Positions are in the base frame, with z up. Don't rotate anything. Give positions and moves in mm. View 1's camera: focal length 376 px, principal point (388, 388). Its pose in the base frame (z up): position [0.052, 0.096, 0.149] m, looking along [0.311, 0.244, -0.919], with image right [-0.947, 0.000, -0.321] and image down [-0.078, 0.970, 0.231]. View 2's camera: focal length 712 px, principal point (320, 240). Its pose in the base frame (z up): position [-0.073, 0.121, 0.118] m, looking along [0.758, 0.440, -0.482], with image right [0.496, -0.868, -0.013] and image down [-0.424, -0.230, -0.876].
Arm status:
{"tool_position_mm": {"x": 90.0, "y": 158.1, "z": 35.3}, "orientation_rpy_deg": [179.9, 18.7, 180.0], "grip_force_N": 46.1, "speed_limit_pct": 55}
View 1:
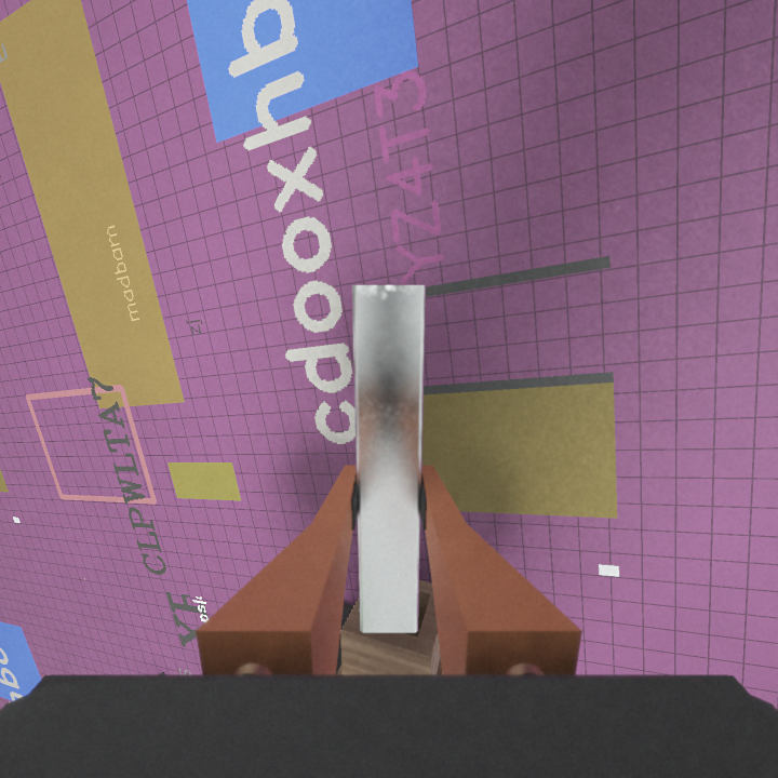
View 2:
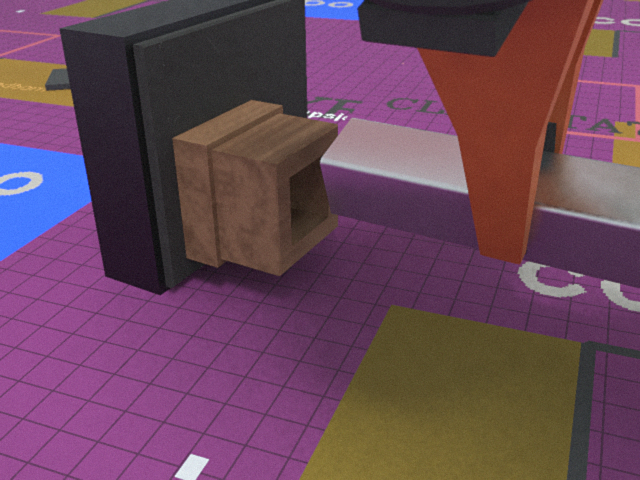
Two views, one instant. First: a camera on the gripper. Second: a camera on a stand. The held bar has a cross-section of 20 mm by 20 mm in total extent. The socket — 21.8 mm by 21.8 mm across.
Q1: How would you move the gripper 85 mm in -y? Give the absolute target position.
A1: {"x": 90.0, "y": 73.1, "z": 35.3}
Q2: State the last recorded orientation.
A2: [179.9, 18.7, 180.0]
